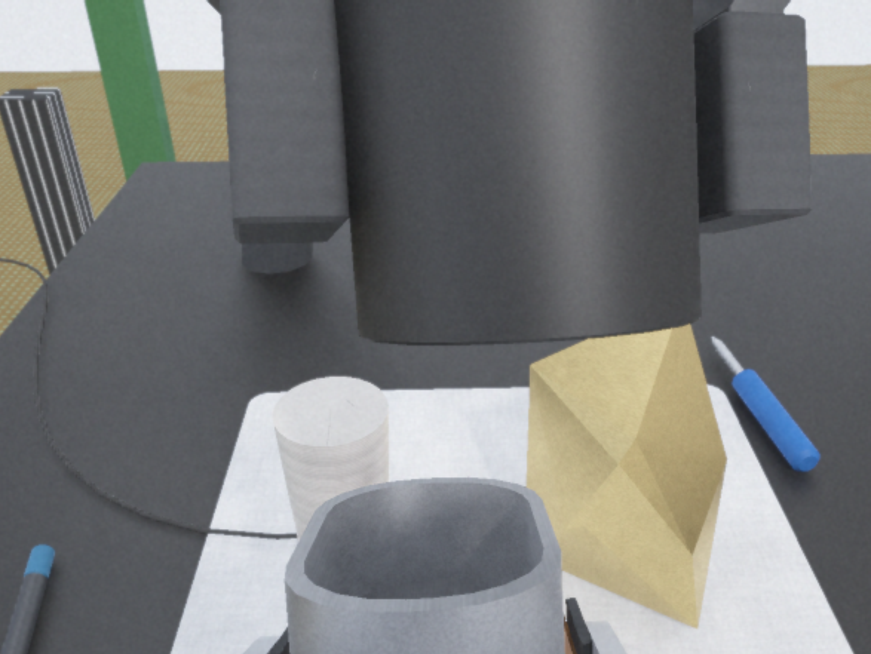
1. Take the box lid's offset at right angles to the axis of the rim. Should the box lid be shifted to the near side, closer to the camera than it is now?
Yes
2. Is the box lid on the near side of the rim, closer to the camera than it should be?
No
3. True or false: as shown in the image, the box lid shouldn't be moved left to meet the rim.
False
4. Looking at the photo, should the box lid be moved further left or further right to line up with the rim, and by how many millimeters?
Further left, 12.1 mm
